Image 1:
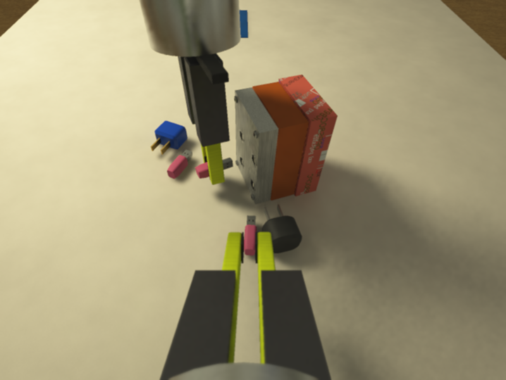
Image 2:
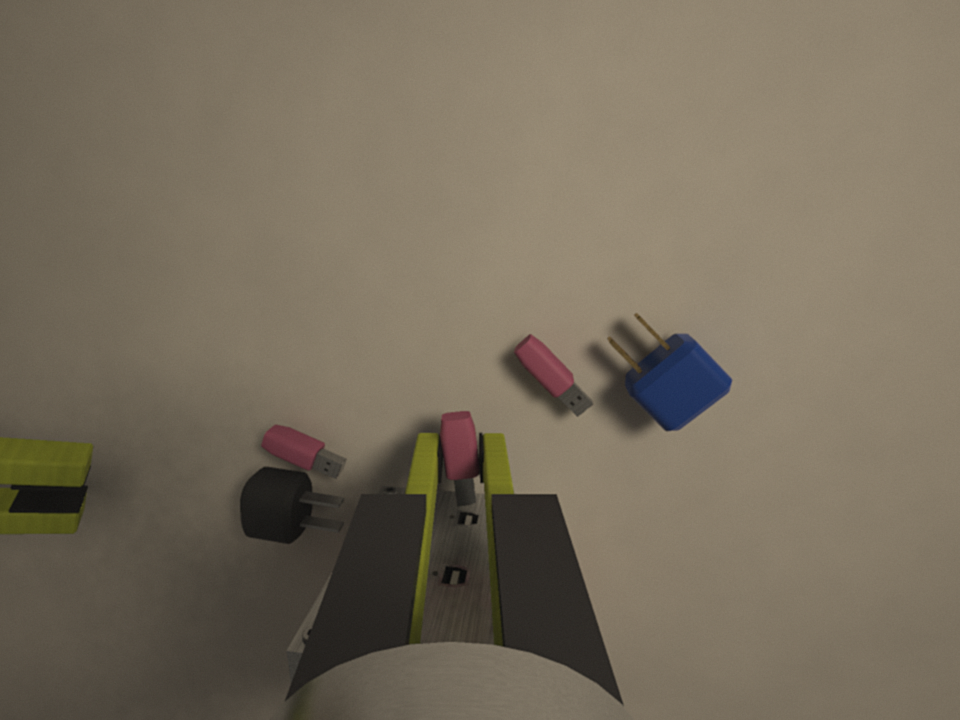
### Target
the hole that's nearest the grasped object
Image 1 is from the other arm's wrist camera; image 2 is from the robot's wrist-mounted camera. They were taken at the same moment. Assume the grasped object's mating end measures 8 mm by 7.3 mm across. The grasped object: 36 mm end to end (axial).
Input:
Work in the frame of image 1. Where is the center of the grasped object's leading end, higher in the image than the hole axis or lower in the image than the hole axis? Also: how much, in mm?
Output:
2.1 mm higher
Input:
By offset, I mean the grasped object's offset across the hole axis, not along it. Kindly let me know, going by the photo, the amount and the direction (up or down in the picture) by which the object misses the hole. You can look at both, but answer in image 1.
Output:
Up, 2.1 mm
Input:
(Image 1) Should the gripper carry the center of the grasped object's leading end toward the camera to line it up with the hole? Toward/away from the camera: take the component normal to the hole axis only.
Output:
no
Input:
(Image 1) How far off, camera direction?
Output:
2.5 mm too close to the camera.
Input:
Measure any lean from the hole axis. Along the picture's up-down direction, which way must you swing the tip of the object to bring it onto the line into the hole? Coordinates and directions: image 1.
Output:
Downward
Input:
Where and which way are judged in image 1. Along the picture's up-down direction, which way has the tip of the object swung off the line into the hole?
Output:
Upward
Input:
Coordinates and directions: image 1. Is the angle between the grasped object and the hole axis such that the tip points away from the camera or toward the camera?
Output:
away
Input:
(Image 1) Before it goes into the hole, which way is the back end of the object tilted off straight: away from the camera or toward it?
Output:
The back end is tilted 4° toward the camera.
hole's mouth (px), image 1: (241,161)
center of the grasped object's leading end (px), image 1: (231,161)
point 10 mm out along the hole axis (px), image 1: (231,163)
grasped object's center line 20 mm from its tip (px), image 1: (212,167)
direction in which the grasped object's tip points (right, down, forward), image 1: [0.89, -0.34, 0.30]
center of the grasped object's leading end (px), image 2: (466,500)
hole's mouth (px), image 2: (468,518)
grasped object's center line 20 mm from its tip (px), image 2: (460,454)
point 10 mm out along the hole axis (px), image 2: (468,497)
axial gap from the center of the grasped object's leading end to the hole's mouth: 10.4 mm
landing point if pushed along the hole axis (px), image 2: (466,523)
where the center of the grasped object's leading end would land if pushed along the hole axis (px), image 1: (241,159)
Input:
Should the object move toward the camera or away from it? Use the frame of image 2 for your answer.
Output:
away
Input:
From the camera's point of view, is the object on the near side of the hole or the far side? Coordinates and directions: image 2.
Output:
The near side.
